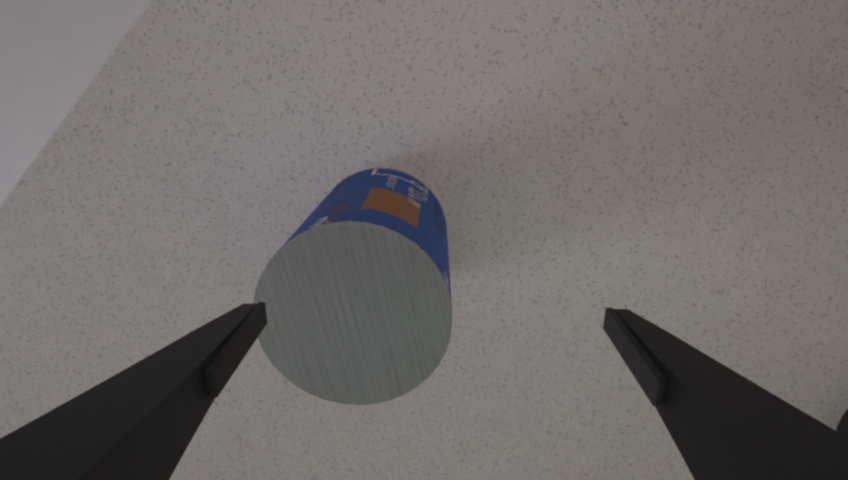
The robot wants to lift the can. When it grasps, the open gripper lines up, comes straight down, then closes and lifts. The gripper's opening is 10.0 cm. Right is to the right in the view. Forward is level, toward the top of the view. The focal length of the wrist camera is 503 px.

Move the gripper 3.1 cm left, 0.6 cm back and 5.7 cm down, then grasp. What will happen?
It's held firmly, and lifts cleanly.

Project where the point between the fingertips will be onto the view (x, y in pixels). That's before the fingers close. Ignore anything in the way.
(358, 264)

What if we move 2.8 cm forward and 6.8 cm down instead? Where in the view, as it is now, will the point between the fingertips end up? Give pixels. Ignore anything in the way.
(435, 176)

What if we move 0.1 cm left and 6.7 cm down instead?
(433, 242)

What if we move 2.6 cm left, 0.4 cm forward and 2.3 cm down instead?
(357, 274)

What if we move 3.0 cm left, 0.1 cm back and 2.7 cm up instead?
(313, 364)
